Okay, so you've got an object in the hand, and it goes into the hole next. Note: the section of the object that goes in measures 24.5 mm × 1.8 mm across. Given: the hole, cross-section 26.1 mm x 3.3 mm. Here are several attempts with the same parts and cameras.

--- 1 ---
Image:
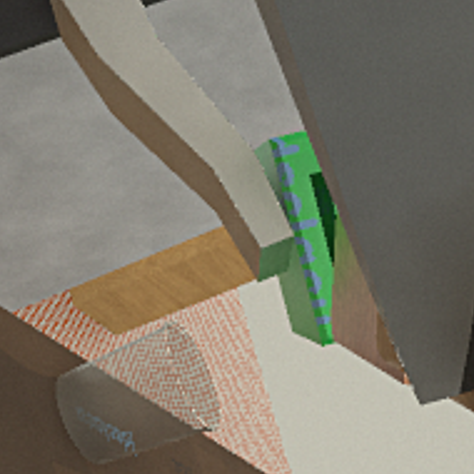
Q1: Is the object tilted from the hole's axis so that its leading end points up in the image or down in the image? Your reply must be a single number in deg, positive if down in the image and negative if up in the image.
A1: -1
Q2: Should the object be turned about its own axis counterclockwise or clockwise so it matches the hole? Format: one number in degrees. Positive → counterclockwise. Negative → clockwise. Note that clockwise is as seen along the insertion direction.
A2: 18
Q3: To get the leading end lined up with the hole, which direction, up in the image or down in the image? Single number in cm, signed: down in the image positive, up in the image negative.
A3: -0.60
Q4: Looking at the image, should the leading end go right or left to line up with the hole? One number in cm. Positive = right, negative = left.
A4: 0.31
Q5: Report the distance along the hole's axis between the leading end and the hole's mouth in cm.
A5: Unclear from nearly end-on: probably 1.60 to 4.00 cm. A side view would settle it.

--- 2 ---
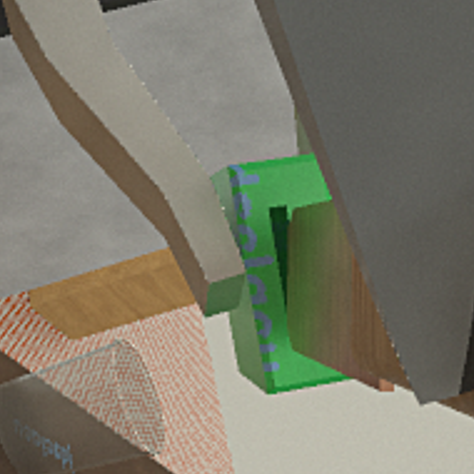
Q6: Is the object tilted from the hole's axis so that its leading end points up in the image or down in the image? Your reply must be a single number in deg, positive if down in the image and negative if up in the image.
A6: 0
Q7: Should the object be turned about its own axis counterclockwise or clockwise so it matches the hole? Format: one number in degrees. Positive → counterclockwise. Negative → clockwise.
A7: 10
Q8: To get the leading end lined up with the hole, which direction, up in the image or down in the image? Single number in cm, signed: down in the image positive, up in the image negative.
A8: 0.00
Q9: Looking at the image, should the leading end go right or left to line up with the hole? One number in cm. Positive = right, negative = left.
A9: 0.00
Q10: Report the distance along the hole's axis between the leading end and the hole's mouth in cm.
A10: Unclear from nearly end-on: probably 0.00 to 1.90 cm. A side view would settle it.

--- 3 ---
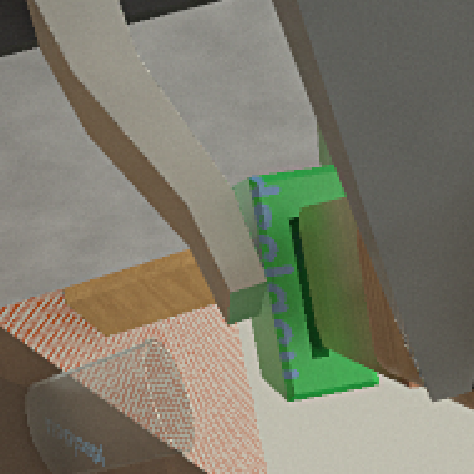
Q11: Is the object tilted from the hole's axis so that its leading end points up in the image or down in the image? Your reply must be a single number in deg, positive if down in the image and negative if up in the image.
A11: 0
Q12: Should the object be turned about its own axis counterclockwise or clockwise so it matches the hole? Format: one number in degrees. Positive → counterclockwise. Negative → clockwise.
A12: 0
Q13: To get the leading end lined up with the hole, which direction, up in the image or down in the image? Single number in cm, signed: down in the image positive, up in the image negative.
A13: 0.22
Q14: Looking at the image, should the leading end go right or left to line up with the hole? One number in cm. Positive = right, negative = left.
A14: 0.02
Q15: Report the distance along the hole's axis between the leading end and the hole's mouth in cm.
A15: Unclear from nearly end-on: probably 0.00 to 2.20 cm. A side view would settle it.
